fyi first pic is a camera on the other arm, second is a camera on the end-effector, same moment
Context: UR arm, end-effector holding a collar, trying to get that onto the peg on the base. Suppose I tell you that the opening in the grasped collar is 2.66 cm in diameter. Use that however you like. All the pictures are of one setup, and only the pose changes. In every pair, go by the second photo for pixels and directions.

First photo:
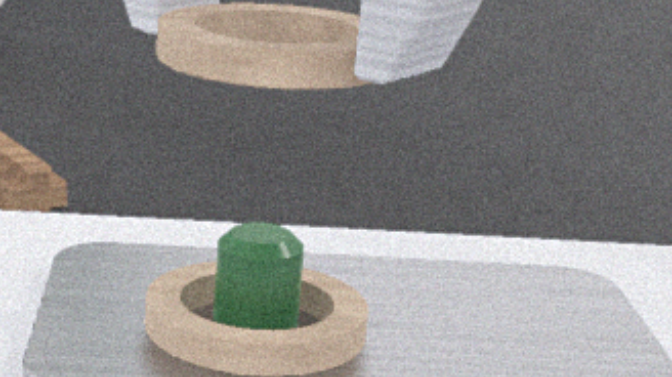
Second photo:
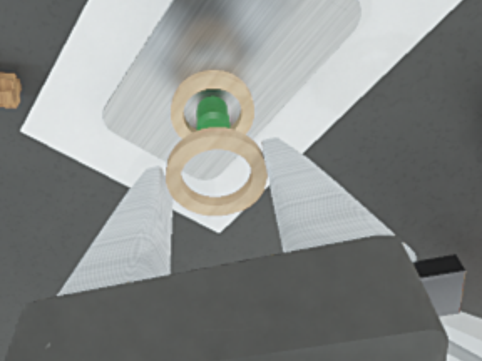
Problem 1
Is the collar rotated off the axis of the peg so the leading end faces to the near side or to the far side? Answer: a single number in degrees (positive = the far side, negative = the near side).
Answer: 0

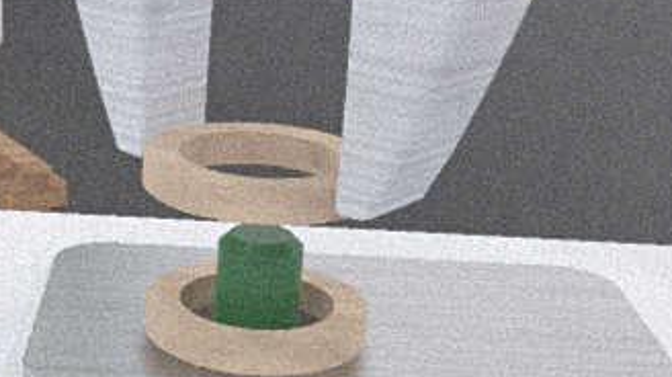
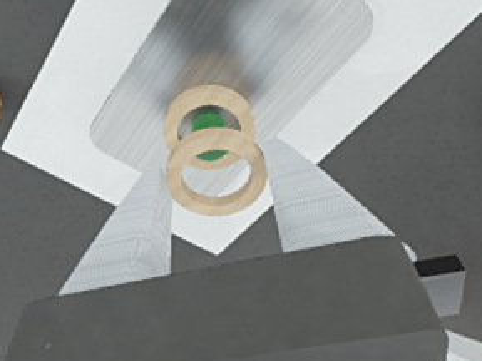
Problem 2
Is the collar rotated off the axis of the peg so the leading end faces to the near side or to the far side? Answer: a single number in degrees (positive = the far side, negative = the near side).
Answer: 0

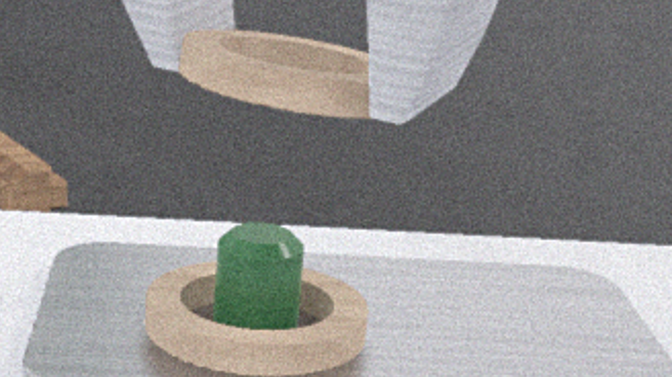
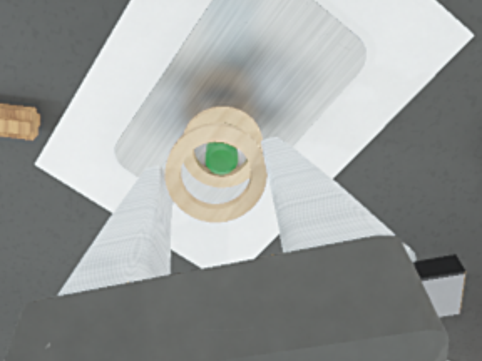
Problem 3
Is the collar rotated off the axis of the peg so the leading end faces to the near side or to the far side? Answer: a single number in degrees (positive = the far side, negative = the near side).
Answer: 6

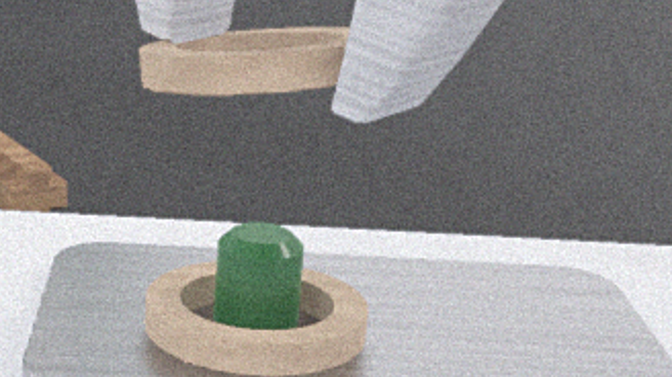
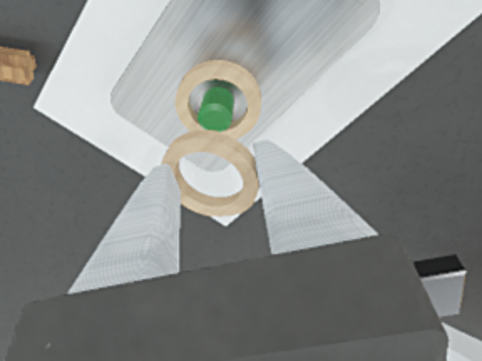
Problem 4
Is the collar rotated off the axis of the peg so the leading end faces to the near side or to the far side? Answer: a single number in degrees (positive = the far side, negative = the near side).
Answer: -3
